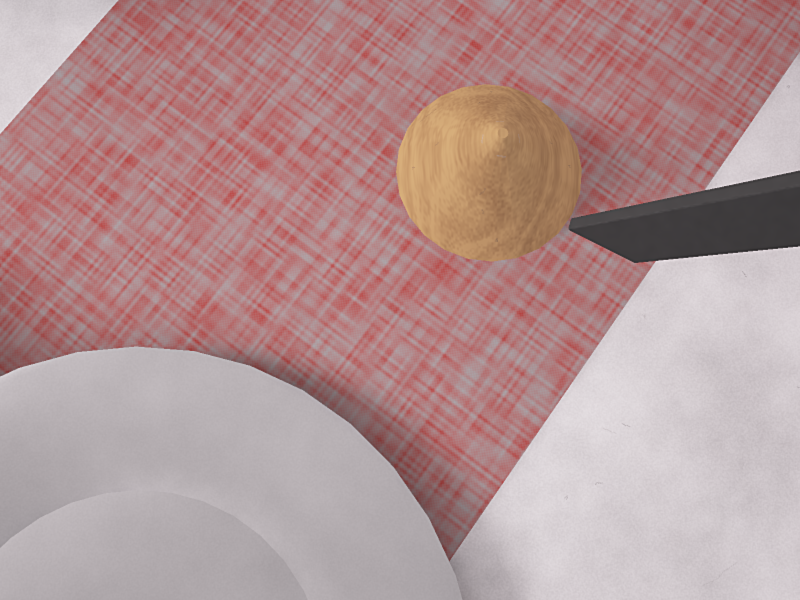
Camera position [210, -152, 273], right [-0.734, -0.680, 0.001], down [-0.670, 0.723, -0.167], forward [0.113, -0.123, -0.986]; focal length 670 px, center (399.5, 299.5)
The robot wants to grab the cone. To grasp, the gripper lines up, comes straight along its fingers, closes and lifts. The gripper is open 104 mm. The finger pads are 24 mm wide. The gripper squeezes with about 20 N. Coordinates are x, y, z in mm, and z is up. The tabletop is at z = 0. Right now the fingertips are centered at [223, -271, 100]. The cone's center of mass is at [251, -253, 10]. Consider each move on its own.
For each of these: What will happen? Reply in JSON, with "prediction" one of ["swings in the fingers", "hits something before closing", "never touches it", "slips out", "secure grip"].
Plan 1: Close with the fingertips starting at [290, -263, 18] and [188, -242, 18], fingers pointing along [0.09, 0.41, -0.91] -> {"prediction": "slips out"}
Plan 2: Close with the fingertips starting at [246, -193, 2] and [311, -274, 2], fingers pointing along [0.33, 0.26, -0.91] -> {"prediction": "hits something before closing"}
